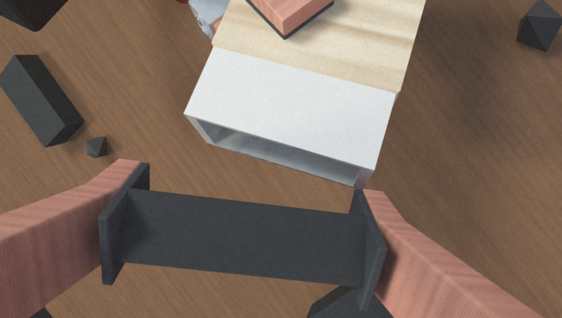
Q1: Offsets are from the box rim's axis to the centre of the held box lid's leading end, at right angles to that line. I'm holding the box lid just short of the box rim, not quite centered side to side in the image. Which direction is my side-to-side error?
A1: Leftward.
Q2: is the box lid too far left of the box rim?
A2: yes
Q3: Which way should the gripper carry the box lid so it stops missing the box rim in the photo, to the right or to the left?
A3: It should carry it to the right.
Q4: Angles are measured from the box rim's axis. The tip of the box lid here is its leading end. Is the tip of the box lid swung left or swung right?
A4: It's swung left.
